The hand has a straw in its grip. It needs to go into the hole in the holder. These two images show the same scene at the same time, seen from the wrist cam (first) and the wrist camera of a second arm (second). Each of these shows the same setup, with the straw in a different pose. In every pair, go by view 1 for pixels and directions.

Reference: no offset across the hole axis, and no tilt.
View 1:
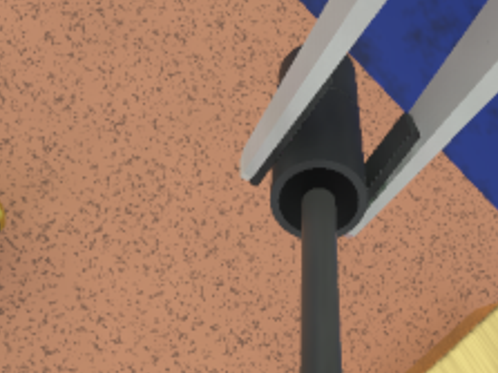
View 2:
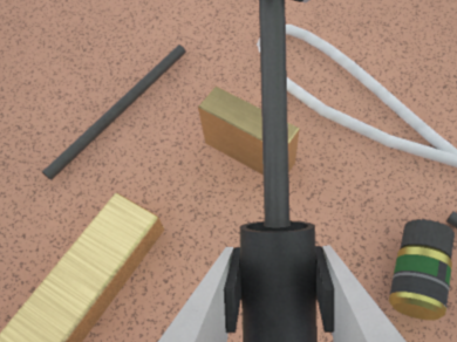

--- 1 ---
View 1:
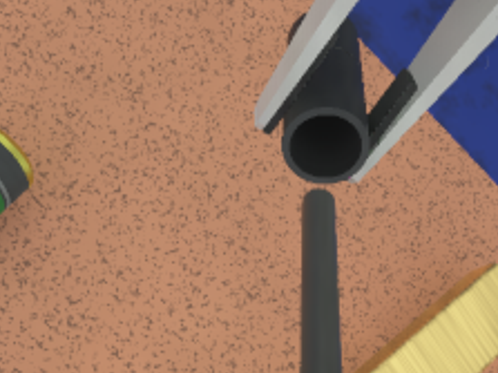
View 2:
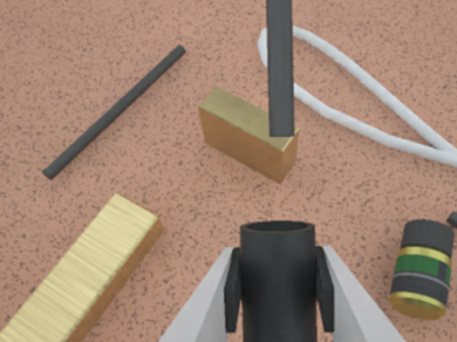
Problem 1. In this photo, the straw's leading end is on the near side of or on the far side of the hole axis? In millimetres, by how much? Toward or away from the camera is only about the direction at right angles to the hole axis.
near side, 1 mm
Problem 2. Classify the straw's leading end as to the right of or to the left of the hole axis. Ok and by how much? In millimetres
left, 2 mm
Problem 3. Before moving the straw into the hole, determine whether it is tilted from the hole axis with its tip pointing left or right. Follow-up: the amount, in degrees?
0°
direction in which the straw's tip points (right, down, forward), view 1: [0.04, -0.61, 0.79]

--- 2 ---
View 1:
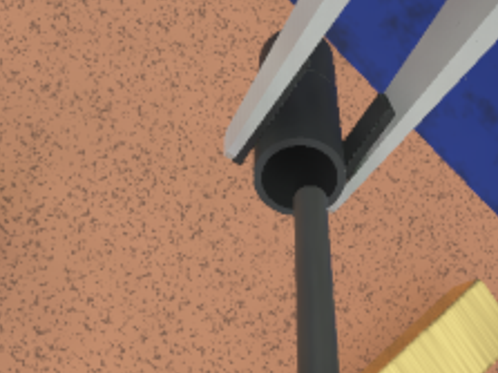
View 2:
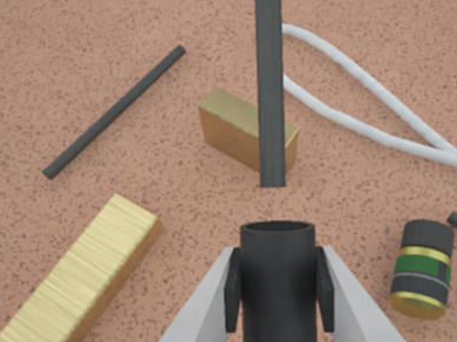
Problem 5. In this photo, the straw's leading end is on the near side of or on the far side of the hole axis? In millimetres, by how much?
near side, 1 mm
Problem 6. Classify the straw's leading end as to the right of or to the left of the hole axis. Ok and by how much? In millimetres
right, 2 mm
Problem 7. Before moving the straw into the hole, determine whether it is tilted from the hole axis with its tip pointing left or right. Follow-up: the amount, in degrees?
0°
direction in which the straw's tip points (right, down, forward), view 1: [0.01, -0.62, 0.79]
